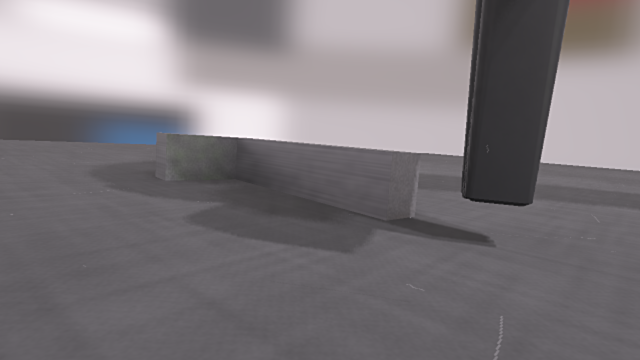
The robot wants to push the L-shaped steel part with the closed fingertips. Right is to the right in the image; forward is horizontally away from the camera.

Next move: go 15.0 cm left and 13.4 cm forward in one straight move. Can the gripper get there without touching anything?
No.
